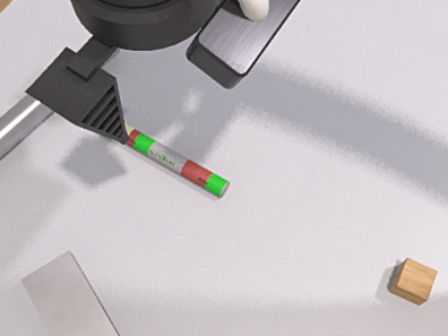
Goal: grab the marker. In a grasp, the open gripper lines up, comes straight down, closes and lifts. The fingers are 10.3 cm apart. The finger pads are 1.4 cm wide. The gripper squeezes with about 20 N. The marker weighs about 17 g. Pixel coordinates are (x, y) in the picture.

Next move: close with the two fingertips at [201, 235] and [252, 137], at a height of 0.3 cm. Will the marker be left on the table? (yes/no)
no
